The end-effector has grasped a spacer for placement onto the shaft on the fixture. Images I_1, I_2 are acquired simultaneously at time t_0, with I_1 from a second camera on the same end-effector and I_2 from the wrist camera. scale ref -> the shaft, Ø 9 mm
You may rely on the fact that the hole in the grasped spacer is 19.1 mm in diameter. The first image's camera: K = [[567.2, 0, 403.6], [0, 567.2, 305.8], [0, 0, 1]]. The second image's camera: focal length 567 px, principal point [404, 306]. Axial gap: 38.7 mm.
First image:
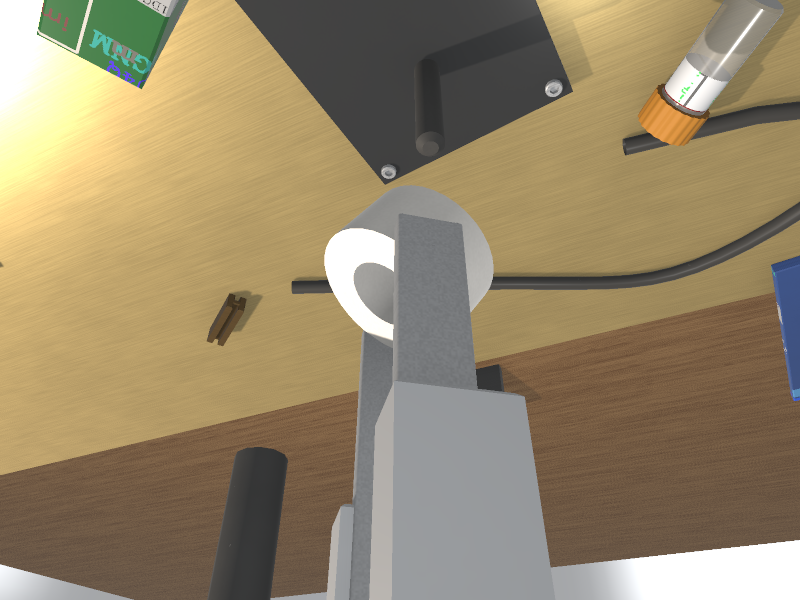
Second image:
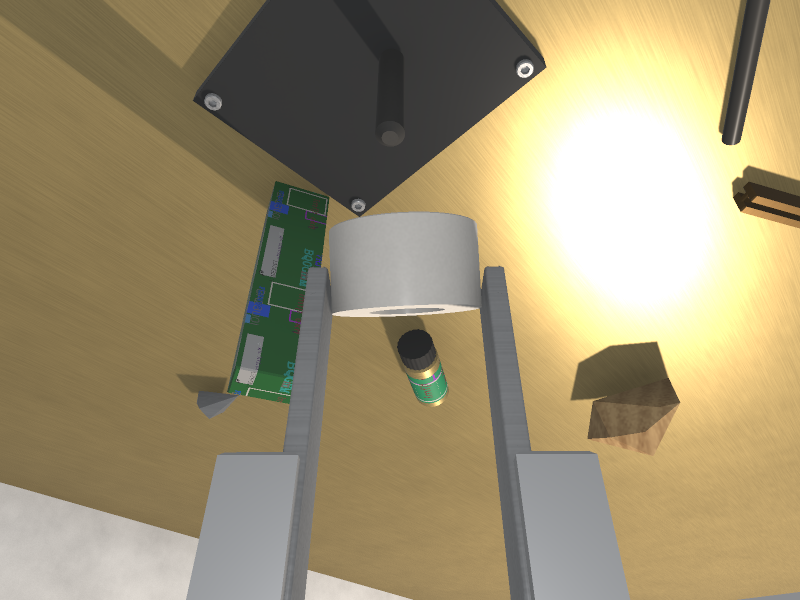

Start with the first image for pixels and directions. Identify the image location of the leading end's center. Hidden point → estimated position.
[430, 249]
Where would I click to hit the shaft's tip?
[430, 148]
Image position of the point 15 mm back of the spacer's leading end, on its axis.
[398, 281]
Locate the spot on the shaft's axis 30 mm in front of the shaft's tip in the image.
[434, 216]
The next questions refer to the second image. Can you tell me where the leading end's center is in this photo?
[403, 229]
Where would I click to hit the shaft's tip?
[390, 137]
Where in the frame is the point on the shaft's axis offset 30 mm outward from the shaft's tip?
[388, 205]
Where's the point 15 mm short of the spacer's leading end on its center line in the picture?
[405, 287]
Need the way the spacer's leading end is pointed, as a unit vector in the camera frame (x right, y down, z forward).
[-0.05, -1.00, 0.08]
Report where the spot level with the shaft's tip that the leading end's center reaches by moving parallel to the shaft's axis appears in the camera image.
[403, 138]
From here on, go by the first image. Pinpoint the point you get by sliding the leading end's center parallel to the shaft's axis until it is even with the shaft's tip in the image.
[426, 158]
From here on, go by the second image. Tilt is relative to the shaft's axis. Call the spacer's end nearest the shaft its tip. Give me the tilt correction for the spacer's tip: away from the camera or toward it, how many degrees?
Away from the camera, 34°
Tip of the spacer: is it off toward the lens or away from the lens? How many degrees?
Toward the lens, 34°
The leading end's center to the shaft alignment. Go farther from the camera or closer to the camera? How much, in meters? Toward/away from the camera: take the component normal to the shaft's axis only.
0.000 m
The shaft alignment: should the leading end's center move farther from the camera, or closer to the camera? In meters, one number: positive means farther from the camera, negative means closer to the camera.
0.000
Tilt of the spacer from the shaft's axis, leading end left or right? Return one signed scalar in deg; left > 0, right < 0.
3
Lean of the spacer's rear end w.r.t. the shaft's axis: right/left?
right
